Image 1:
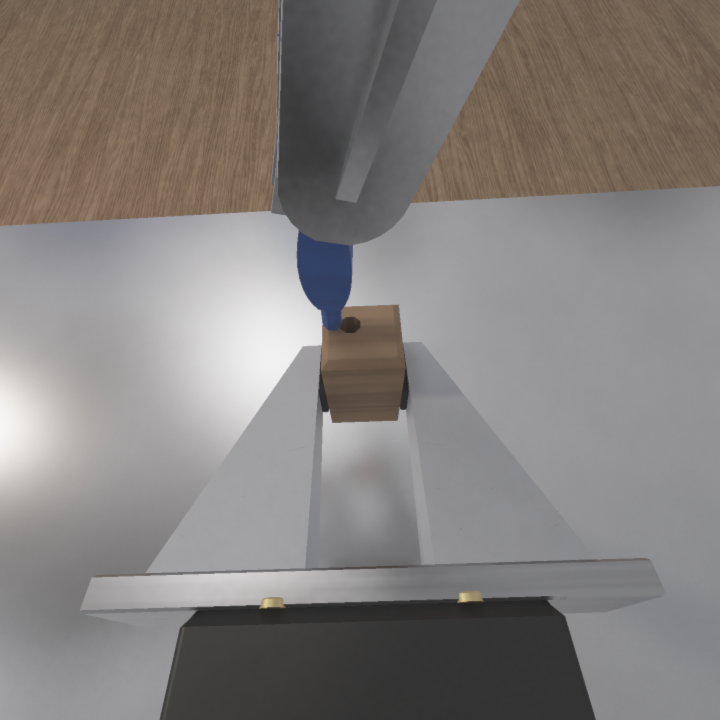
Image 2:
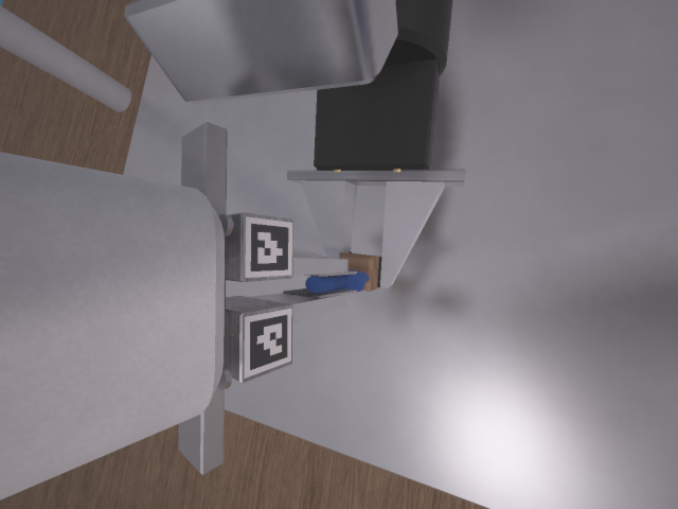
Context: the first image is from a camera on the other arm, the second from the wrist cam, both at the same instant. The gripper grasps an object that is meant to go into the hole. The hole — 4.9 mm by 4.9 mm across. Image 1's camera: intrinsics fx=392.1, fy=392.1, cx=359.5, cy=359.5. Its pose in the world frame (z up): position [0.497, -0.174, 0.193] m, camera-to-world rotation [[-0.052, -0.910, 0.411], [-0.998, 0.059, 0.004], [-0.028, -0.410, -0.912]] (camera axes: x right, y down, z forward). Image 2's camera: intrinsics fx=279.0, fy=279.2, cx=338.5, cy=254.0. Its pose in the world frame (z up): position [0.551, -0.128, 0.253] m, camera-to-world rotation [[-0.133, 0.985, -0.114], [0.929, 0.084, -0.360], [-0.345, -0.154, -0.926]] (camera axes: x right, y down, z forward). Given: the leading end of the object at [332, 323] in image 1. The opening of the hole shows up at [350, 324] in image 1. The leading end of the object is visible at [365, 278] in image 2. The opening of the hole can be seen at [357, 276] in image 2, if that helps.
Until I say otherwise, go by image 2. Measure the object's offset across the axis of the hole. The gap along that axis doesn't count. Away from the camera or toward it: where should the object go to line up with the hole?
Away from it
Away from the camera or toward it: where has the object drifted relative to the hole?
Toward it
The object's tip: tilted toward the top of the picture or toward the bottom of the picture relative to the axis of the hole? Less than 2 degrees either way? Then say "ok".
ok
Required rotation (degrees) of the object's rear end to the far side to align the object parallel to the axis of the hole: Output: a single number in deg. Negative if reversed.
-1
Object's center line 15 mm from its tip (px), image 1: [328, 281]
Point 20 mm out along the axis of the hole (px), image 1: [345, 264]
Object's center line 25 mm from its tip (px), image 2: [348, 280]
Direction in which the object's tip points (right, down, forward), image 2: [0.40, 0.04, 0.92]
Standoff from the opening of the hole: 0.2 mm
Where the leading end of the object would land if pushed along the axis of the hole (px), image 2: [365, 278]
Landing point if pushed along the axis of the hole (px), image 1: [332, 324]
